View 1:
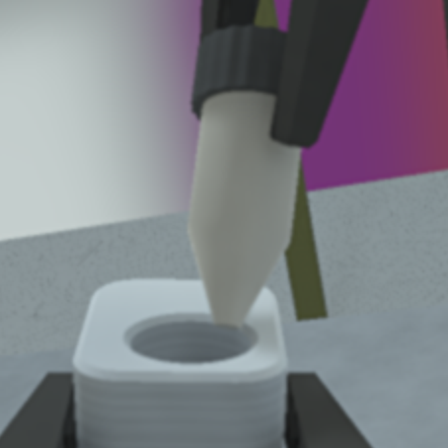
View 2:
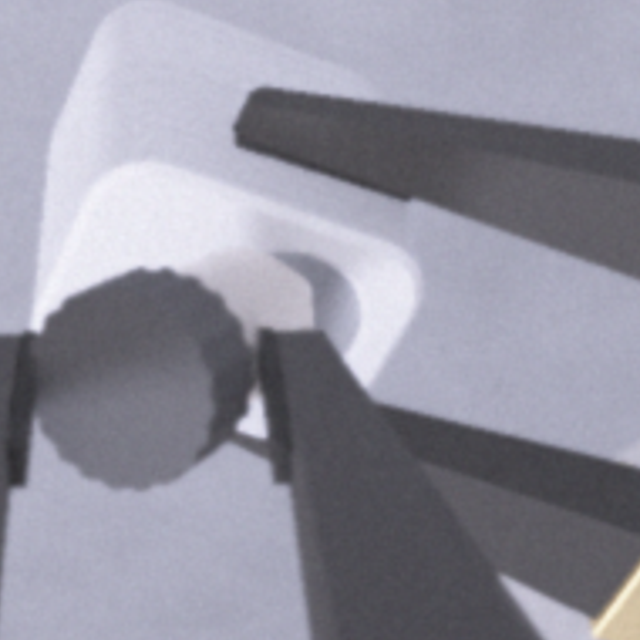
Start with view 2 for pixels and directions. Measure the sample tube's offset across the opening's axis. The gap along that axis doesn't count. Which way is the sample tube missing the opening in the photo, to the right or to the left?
It's missing it to the right.
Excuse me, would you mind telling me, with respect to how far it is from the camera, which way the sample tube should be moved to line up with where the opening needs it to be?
Farther from the camera
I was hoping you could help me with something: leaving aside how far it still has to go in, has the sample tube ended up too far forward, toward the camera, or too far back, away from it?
forward
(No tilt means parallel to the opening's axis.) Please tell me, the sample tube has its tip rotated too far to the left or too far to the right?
Too far to the right.
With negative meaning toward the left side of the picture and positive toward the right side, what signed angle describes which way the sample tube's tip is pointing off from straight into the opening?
+24°
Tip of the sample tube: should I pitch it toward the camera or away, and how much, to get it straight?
Toward, 24°
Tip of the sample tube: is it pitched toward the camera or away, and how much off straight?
Away, 24°
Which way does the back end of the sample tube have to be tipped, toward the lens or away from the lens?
Away from the lens
